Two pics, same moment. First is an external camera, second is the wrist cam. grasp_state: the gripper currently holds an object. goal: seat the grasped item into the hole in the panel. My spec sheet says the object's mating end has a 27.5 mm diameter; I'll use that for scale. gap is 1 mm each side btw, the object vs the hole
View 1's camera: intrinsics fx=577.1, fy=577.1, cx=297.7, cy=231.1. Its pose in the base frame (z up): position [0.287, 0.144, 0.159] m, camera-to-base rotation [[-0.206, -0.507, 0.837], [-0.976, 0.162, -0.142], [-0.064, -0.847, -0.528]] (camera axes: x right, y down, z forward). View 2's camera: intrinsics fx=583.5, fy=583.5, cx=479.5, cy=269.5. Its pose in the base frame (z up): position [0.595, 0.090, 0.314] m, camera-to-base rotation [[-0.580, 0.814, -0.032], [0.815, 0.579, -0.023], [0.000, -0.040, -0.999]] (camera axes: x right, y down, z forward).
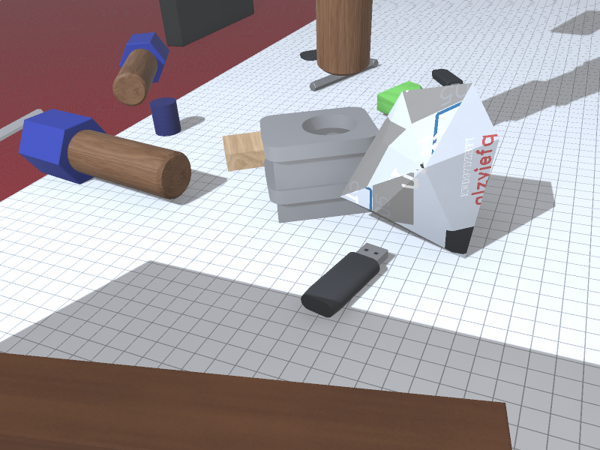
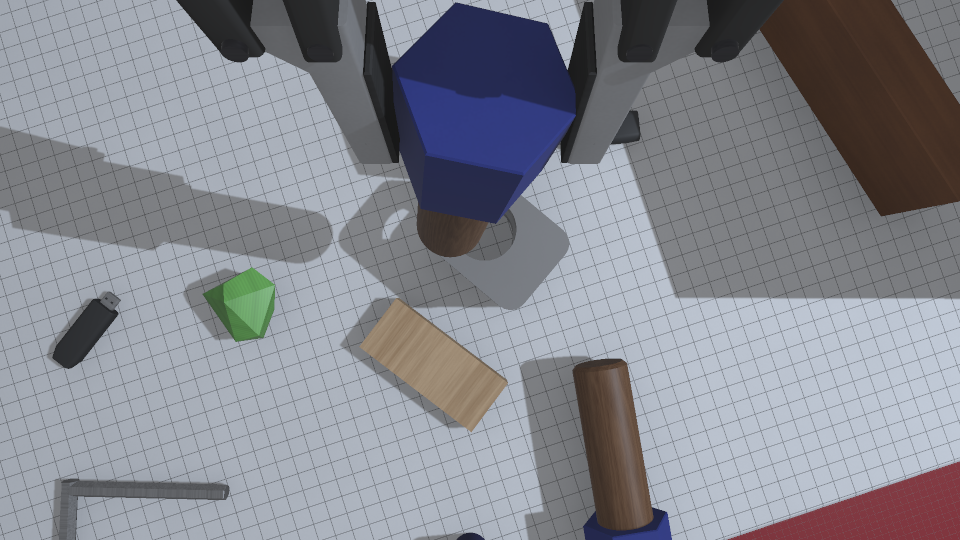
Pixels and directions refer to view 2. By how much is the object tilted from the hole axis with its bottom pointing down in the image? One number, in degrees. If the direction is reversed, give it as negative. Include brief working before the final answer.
Bottom at (449, 226)
50 mm back along its center line: (460, 187)
If it were straight, that would be at (441, 208)
The difference has a component of 21.7 px up in the image
At about 3.0 px/mm, that's 21.7 / 3.0 = 7.2 mm
Its tail end leans asin(7.2 / 50) = 8° that way, so its bottom points down in the image
Answer: 8

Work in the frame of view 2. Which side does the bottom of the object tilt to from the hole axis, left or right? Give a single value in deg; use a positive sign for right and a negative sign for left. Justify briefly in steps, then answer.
Bottom at (449, 226)
50 mm back along its center line: (460, 187)
If it were straight, that would be at (441, 208)
The difference has a component of 18.6 px right
At about 3.02 px/mm, that's 18.6 / 3.02 = 6.2 mm
Its tail end leans asin(6.2 / 50) = 7° that way, so its bottom points left
Answer: -7

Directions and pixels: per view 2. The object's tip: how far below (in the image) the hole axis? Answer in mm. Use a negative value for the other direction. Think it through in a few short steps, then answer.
Bottom at (449, 226), hole at (484, 228)
Gap along the axis ≈ 27.5 mm
Pushed straight in, it lands at (452, 232)
Its miss has a component of 3.9 px down in the image
Scale that way ≈ 2.15 px/mm
Offset = 3.9 / 2.15 = 1.8 mm
Answer: 1.8

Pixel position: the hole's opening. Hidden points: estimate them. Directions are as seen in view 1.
(329, 124)

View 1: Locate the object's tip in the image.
(343, 65)

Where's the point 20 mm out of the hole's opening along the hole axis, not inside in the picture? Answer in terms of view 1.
(328, 87)

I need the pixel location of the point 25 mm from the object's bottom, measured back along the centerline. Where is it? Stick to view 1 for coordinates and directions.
(343, 18)

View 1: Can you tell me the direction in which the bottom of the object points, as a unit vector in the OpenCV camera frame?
[0.04, 0.73, 0.68]

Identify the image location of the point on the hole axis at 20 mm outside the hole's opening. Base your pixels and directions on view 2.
(484, 223)

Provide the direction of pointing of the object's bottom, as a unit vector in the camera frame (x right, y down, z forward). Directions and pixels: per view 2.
[-0.12, 0.18, 0.98]

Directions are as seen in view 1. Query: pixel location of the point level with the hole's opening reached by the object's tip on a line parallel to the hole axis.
(344, 115)
